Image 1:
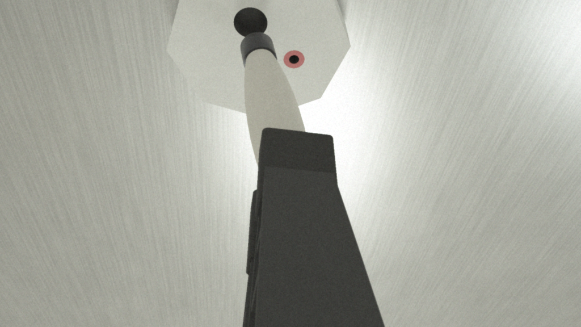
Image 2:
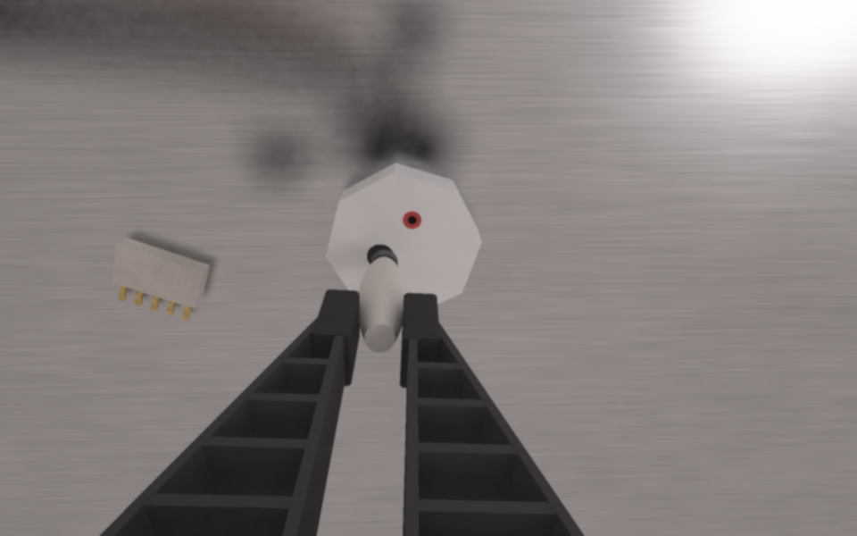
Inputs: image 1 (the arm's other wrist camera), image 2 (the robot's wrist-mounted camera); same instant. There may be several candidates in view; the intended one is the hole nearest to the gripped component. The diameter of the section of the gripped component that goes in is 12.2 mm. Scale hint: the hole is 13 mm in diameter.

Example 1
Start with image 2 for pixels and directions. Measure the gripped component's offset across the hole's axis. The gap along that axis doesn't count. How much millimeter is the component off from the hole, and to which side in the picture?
2.1 mm to the right

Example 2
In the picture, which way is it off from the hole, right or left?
right

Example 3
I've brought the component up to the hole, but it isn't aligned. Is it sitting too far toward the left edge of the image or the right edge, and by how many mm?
The right edge, 2.1 mm

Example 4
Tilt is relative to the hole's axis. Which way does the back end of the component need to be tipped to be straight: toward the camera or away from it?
The back end needs to be tipped away from the camera.

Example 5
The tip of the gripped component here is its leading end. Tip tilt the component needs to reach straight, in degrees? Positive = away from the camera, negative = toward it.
-9.2°

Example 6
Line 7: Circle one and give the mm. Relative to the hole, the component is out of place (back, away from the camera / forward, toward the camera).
Forward, toward the camera, 2.9 mm

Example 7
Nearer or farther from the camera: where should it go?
farther
